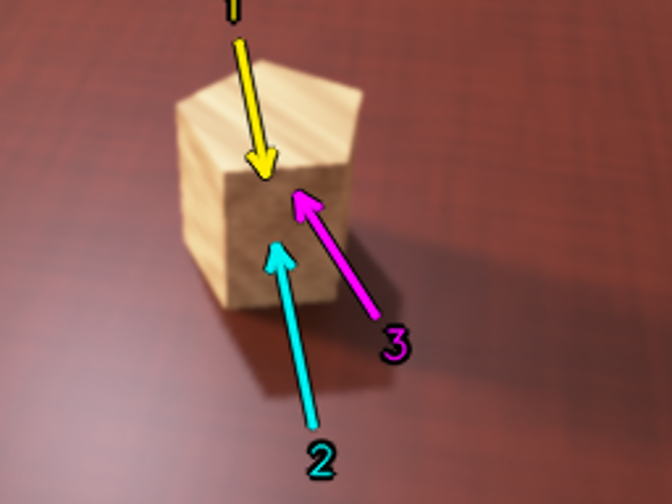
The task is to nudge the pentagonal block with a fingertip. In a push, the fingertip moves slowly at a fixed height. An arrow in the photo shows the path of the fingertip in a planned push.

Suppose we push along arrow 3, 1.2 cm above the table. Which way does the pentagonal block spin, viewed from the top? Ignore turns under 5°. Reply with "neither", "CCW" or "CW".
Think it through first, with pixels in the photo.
The push goes from [375, 315] to [298, 195].
In the photo, it goes mostly up.
The center of mass is at [272, 188]. Projected to the push's height, it's at [271, 209].
The push's line passes right of the center of mass.
Pushing up, right of the center of mass, turns it counterclockwise.
Answer: CCW
